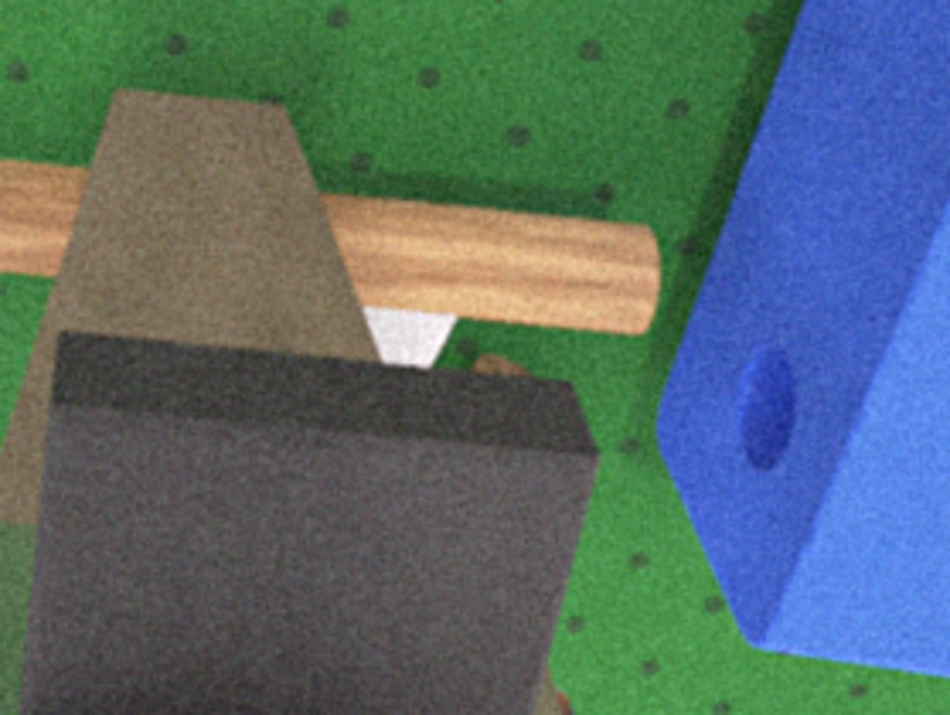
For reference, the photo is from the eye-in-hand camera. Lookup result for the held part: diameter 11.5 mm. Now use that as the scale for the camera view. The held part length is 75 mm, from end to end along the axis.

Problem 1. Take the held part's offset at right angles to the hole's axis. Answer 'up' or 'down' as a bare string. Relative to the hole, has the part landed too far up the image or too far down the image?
up

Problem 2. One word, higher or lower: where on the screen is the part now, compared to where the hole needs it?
higher

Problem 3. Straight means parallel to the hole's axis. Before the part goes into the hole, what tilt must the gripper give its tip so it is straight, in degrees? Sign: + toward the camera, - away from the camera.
-2°

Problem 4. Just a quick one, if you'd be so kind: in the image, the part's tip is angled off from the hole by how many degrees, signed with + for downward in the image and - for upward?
-3°

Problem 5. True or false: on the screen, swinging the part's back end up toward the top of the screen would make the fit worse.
False

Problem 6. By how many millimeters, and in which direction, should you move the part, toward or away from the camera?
9.4 mm toward the camera

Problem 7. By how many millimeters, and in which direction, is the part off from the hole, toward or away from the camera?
9.4 mm away from the camera

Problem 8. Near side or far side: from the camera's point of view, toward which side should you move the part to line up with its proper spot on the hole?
Near side
